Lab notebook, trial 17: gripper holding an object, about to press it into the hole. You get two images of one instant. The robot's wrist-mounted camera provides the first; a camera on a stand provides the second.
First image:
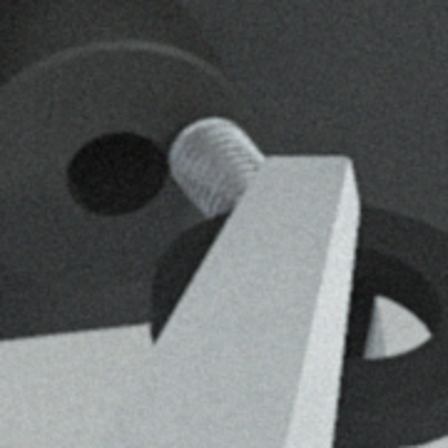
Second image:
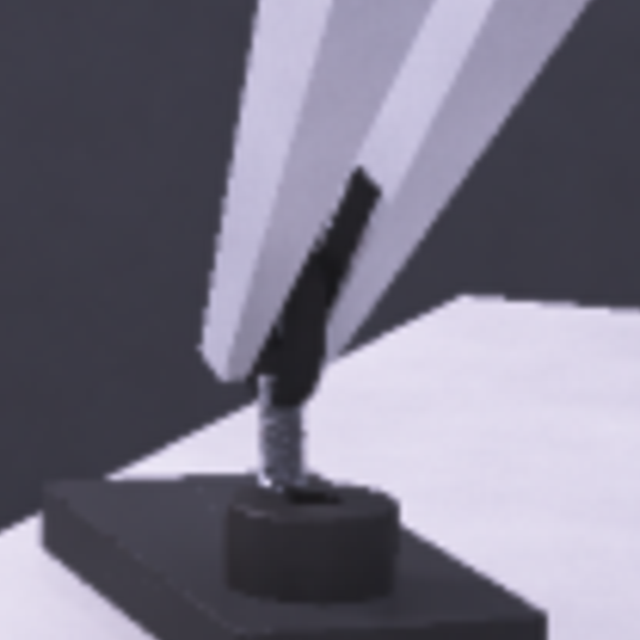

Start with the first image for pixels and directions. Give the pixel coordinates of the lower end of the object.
(207, 152)
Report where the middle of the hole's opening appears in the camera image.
(117, 174)
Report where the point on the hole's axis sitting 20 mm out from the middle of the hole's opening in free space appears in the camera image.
(207, 347)
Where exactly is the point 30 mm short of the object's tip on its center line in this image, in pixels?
(401, 398)
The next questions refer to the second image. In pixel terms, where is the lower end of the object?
(283, 485)
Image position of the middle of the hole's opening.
(313, 499)
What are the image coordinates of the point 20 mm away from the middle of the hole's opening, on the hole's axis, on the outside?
(320, 337)
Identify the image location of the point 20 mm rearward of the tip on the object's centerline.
(279, 323)
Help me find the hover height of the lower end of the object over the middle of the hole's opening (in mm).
0.4 mm
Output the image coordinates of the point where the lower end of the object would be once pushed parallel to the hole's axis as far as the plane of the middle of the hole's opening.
(282, 488)
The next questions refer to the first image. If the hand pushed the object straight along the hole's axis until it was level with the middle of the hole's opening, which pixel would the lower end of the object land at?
(205, 149)
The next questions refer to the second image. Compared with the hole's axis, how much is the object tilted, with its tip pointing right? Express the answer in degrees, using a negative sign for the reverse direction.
+3
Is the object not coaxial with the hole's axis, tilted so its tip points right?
yes
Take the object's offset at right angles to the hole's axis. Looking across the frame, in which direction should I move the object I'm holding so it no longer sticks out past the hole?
To the right.
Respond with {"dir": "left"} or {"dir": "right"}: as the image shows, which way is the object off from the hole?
{"dir": "left"}
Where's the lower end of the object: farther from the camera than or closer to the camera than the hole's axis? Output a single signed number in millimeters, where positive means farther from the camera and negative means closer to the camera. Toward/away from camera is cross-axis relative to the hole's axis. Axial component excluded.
+5.2
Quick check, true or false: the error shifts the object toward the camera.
False
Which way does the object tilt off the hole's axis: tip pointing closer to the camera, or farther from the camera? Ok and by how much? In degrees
closer, 4 degrees
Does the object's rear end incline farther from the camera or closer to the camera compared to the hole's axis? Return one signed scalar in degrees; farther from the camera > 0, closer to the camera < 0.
+4
